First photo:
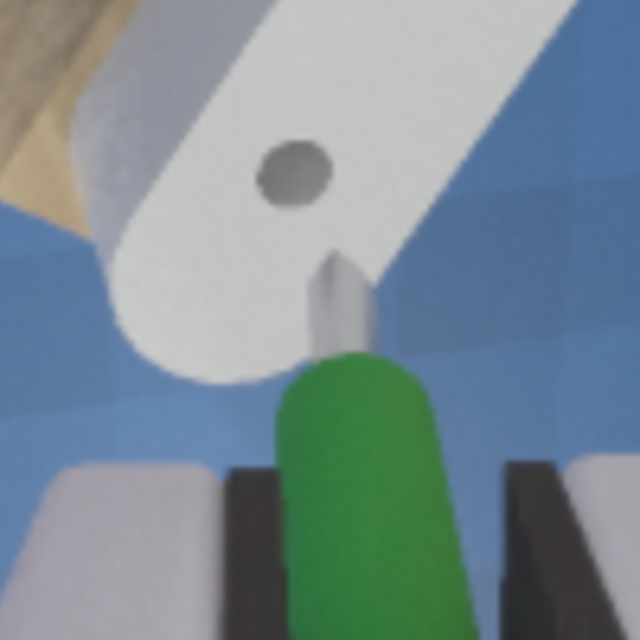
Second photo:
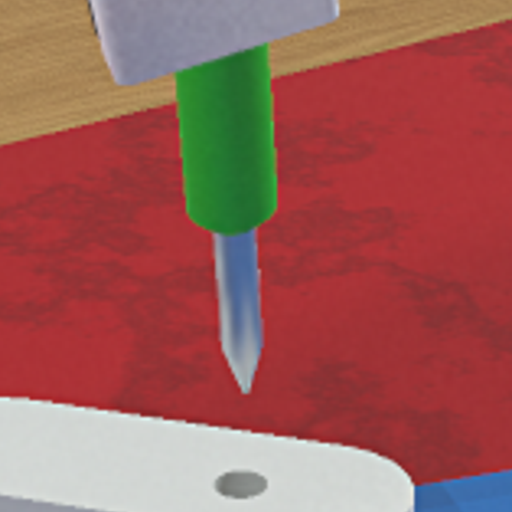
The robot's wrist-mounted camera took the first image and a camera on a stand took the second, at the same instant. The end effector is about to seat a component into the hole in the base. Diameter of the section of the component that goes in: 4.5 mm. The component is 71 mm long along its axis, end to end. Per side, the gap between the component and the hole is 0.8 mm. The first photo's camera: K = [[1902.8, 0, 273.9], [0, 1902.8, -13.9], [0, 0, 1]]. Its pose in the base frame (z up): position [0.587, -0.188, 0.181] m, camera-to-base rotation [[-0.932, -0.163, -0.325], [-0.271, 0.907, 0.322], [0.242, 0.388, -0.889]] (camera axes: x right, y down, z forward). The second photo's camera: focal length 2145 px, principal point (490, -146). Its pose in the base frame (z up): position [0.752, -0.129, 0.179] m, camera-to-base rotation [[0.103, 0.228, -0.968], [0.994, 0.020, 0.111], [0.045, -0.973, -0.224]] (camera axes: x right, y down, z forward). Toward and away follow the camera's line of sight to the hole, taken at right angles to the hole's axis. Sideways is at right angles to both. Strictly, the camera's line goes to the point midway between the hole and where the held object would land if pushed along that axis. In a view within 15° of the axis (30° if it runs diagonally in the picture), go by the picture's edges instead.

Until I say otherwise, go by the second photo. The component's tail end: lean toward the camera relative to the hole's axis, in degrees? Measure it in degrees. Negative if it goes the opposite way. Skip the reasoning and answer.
14.7
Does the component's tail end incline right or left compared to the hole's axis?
Left
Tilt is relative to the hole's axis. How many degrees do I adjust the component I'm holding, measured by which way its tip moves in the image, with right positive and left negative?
-4.1°
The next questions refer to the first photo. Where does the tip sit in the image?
(334, 252)
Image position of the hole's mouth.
(295, 174)
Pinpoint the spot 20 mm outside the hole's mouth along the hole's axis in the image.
(370, 317)
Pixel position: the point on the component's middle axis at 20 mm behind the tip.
(349, 384)
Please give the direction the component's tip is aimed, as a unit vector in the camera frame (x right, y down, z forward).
[-0.02, -0.27, 0.96]
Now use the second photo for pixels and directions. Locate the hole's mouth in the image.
(240, 484)
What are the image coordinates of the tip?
(245, 391)
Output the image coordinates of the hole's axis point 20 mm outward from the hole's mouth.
(244, 314)
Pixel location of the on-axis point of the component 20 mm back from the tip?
(235, 244)
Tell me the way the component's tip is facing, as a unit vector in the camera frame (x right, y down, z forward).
[0.00, 0.88, 0.47]
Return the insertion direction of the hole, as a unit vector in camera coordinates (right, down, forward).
[-0.04, 0.97, 0.22]
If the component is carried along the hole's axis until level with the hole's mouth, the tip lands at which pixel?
(243, 483)
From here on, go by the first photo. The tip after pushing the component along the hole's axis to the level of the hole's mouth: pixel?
(295, 178)
